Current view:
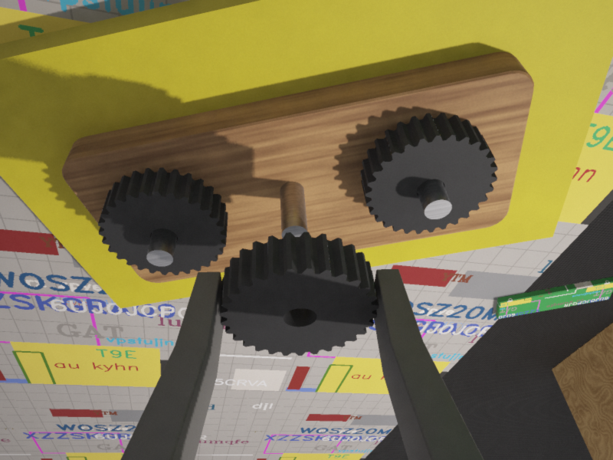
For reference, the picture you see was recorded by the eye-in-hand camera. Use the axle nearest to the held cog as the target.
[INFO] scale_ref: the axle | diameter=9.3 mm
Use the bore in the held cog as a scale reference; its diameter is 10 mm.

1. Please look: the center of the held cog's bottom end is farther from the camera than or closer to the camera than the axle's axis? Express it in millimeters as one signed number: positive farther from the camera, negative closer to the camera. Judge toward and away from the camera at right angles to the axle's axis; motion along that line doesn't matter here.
-3.3
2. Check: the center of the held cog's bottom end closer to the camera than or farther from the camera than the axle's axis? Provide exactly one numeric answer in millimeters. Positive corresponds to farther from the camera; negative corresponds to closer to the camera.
-3.3
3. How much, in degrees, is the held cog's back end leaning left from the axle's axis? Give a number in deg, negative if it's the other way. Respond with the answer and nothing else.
0
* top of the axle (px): (294, 234)
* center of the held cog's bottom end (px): (297, 282)
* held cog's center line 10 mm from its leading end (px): (299, 309)
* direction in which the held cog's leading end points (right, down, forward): [-0.06, -0.74, 0.67]
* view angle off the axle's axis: 48°
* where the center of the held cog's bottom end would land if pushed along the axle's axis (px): (294, 228)
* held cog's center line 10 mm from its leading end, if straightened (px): (299, 309)
